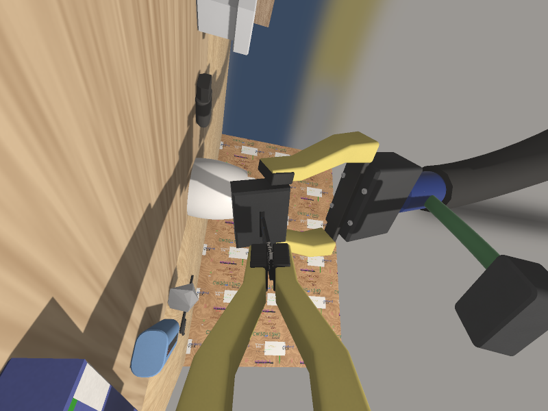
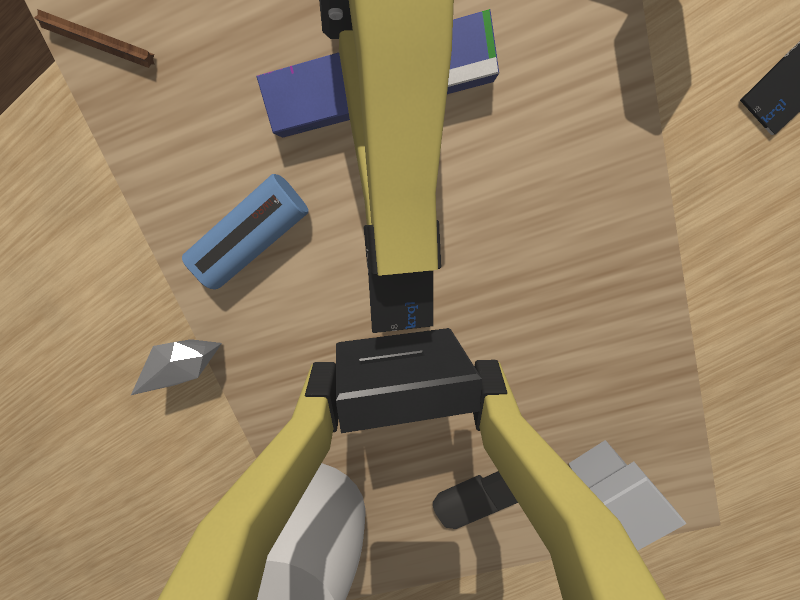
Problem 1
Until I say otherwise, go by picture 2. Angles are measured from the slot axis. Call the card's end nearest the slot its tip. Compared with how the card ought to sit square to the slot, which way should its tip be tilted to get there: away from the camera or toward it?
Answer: Away from the camera
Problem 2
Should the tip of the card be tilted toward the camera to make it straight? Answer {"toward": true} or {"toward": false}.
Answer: {"toward": false}
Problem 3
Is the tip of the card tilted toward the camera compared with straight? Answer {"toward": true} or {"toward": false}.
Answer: {"toward": true}
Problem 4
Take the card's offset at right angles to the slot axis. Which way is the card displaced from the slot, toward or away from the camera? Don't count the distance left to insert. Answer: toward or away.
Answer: away
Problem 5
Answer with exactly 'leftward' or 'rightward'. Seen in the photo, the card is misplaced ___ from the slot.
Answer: rightward
